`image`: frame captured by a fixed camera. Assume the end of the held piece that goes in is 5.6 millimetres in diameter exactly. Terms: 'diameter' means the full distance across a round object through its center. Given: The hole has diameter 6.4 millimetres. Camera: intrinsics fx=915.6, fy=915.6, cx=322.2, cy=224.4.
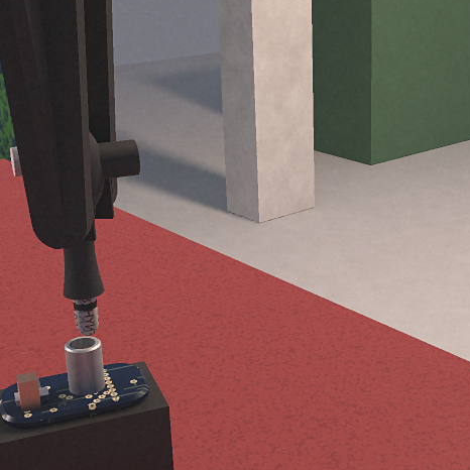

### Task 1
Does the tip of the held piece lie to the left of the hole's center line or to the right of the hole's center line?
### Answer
right
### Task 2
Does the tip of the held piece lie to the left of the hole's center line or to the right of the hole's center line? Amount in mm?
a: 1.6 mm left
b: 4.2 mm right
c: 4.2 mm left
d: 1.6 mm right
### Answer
d
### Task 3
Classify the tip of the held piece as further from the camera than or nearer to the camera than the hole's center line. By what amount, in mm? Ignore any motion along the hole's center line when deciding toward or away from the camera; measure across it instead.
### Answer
further, 1.6 mm
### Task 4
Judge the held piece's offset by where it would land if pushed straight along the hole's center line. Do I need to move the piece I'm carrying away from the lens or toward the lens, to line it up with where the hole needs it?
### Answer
I need to move it toward the lens.
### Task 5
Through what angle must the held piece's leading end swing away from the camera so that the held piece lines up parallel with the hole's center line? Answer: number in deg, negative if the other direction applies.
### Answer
0
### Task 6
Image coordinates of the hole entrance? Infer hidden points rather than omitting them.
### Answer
[82, 343]
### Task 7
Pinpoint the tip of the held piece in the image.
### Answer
[88, 332]
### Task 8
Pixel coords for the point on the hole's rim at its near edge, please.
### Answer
[83, 348]
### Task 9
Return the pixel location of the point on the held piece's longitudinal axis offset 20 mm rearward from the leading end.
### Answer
[80, 258]
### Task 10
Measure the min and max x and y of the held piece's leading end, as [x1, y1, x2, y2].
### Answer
[81, 330, 95, 335]
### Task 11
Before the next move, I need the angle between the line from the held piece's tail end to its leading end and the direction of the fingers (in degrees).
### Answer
0°
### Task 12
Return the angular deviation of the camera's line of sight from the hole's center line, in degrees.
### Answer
65°
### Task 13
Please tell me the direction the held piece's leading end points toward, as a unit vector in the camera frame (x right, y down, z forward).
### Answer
[0.02, 0.95, 0.32]
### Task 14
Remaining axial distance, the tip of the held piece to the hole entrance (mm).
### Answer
1.9 mm
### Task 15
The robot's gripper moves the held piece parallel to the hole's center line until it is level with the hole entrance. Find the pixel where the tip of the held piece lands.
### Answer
[89, 339]
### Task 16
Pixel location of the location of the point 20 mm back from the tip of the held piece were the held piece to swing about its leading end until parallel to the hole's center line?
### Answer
[80, 258]
